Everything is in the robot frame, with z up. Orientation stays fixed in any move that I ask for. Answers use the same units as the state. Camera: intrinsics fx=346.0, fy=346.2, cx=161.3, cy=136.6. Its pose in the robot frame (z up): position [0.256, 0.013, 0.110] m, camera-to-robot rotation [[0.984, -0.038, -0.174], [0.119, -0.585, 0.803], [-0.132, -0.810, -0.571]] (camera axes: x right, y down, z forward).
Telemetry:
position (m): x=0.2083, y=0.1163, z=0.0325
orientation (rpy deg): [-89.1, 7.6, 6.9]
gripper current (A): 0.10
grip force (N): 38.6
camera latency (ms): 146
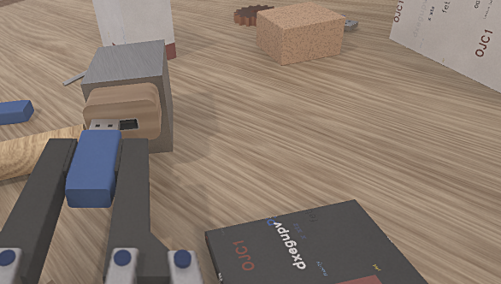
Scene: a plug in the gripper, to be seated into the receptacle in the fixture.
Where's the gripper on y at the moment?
0.1163 m
